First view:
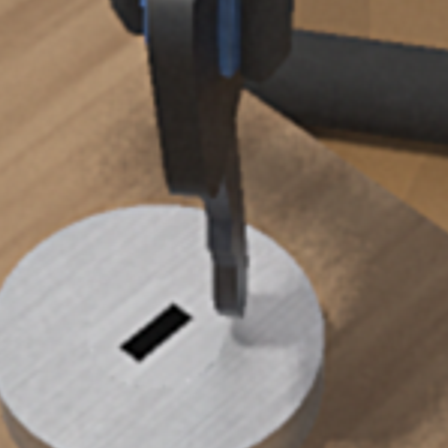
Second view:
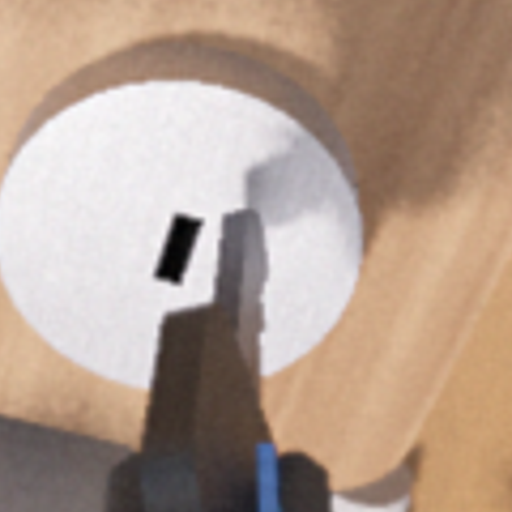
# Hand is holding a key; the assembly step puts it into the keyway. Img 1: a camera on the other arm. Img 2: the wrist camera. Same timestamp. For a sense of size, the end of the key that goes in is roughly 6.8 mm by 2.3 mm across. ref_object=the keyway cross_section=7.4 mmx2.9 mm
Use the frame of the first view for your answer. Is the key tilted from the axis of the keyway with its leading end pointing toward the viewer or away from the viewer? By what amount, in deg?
Toward, 1°
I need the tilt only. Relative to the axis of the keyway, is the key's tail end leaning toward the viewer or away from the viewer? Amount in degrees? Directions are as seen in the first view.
Away, 1°
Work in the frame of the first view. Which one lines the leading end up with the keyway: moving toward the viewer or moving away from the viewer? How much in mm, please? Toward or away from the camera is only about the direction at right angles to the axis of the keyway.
0 mm
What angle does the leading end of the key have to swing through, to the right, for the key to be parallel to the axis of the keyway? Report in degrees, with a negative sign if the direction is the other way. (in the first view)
-2
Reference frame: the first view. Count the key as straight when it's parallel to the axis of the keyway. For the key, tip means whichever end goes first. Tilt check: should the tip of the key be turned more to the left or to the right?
left
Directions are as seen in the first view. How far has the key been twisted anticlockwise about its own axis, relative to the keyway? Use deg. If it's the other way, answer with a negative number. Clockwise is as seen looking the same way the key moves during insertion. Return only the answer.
34
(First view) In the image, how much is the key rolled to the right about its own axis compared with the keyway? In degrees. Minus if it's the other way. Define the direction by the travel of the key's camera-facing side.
34
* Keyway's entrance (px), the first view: (156, 332)
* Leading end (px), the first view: (233, 308)
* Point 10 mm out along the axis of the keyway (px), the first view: (147, 261)
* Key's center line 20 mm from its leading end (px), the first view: (216, 150)
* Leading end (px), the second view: (249, 224)
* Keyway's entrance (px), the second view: (177, 249)
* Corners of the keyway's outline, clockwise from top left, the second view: (173, 209), (206, 218), (181, 287), (150, 278)
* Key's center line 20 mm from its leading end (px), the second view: (236, 373)
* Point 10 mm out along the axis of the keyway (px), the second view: (171, 317)
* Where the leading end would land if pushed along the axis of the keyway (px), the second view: (249, 209)
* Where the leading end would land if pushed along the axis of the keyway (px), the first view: (234, 324)
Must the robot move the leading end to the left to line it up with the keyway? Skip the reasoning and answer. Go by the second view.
Yes
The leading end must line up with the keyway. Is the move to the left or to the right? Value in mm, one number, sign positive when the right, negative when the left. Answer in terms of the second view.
-6
